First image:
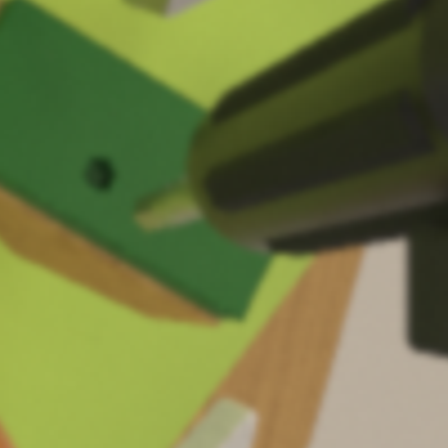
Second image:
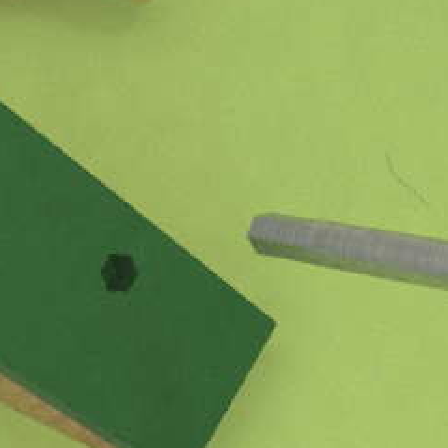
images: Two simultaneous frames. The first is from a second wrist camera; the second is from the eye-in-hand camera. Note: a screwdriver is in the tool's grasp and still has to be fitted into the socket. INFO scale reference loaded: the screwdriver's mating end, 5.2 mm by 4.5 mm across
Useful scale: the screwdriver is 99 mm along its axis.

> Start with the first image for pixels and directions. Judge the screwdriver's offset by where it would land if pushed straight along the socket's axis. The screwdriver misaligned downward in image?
Yes
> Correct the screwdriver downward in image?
No
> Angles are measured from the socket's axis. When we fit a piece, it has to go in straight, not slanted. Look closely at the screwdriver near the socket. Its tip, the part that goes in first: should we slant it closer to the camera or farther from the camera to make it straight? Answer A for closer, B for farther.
A
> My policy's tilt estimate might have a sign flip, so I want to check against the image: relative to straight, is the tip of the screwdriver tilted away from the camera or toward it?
The tip is tilted away from the camera.
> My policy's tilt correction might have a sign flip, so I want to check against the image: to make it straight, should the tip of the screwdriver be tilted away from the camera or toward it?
The tip should be tilted toward the camera.
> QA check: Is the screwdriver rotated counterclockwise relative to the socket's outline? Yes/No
Yes
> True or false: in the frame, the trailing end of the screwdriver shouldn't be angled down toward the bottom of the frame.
False
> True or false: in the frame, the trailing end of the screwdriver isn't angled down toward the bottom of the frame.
True
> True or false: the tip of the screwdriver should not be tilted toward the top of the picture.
False
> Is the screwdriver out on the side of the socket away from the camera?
No
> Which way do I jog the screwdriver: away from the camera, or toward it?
away
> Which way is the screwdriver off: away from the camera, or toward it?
toward
